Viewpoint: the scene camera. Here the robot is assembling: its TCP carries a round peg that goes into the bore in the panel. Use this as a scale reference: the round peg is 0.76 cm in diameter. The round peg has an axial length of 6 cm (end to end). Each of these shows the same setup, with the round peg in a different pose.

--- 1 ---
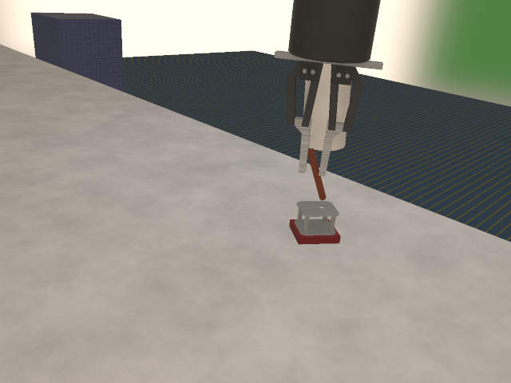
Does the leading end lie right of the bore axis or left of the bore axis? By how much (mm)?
0 mm
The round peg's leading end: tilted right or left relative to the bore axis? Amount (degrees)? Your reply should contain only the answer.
right, 20.8°
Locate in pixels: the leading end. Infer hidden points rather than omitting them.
[323, 199]
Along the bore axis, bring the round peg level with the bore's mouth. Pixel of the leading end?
[322, 206]
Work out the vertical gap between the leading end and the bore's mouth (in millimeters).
8 mm

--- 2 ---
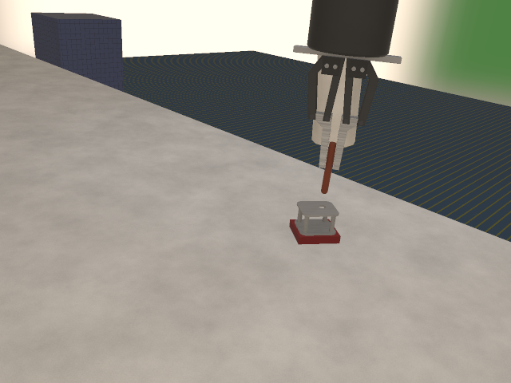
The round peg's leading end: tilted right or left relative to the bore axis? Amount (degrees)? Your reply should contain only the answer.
left, 1.3°
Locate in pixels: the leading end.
[323, 193]
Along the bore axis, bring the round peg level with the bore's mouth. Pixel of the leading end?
[322, 203]
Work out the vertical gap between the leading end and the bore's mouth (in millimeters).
12 mm

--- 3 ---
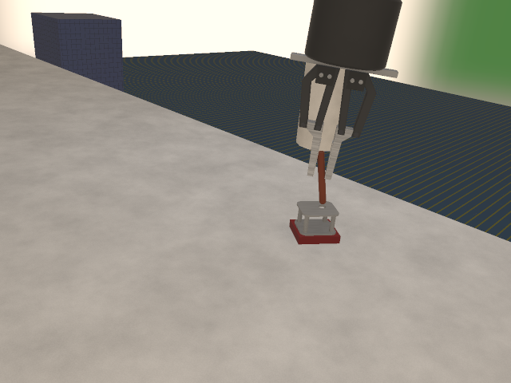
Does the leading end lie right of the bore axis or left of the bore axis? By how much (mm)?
0 mm
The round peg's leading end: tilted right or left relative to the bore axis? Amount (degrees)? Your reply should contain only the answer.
right, 9.9°
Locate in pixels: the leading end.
[322, 204]
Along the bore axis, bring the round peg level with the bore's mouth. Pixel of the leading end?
[322, 206]
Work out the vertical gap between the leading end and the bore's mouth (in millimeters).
3 mm

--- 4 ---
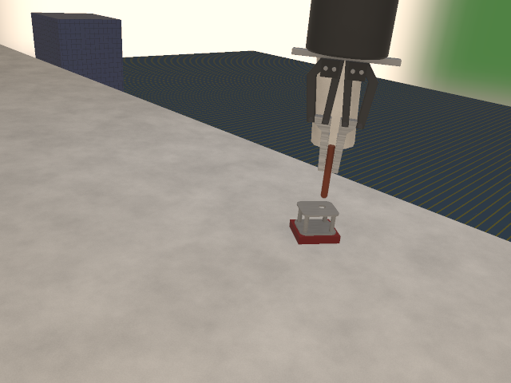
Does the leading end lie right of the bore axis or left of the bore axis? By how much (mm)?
0 mm
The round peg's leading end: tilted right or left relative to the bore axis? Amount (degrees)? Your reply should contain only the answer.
0.0°
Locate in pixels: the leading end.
[323, 198]
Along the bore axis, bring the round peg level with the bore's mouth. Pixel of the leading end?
[322, 206]
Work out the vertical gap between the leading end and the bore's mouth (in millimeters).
10 mm

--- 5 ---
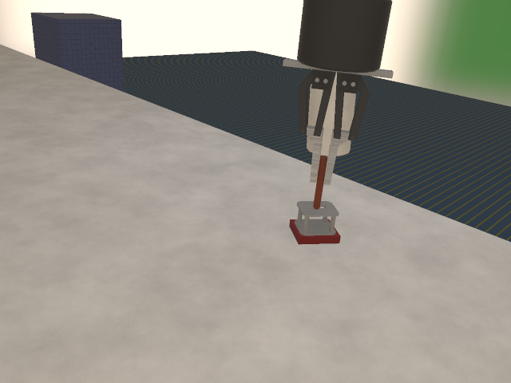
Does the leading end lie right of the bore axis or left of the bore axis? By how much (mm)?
left, 6 mm
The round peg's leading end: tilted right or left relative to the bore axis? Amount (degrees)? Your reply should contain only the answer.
0.0°
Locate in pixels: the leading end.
[316, 209]
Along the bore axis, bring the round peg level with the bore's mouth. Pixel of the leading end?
[316, 209]
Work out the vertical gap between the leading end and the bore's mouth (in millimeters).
0 mm

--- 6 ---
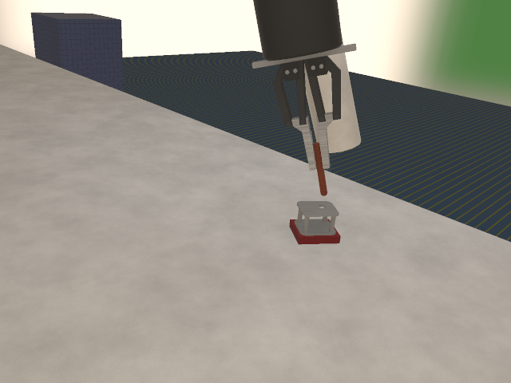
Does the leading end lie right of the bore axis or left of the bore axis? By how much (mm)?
0 mm
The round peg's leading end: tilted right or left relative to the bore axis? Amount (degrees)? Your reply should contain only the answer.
right, 16.0°
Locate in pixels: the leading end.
[324, 195]
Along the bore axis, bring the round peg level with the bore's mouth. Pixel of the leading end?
[322, 204]
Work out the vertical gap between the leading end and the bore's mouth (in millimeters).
11 mm

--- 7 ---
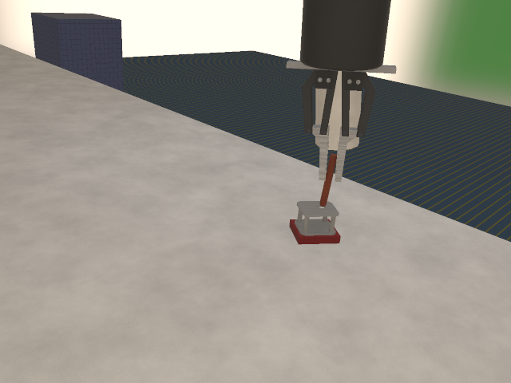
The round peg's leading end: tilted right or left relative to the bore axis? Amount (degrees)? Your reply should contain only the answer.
left, 3.6°
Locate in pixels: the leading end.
[322, 206]
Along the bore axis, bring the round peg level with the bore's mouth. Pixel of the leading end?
[322, 207]
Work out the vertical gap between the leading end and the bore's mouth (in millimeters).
1 mm

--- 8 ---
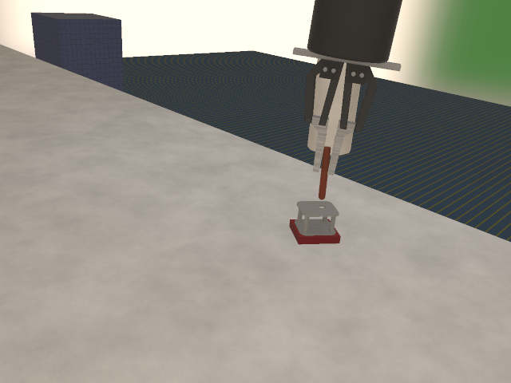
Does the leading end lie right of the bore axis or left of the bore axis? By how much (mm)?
left, 2 mm
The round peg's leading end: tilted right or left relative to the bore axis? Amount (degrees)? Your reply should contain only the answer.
right, 2.2°
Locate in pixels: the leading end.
[321, 199]
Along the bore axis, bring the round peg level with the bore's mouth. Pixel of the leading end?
[320, 206]
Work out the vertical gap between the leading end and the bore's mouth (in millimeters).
8 mm
